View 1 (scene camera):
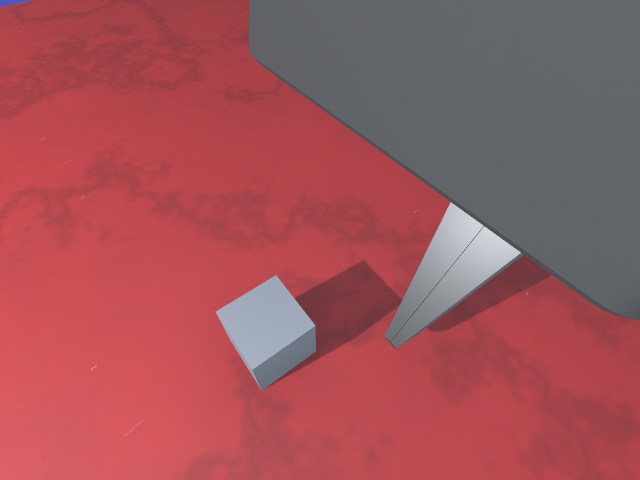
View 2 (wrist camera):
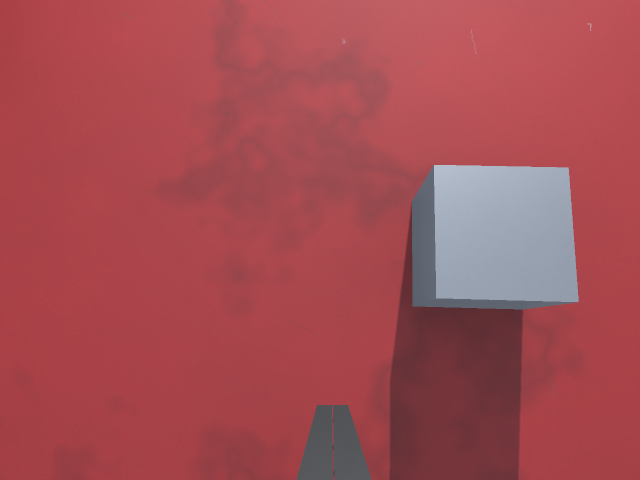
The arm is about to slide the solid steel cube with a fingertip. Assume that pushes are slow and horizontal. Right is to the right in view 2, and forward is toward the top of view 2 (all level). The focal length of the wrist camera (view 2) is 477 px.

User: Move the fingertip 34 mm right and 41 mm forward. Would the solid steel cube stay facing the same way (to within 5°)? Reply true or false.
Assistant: false
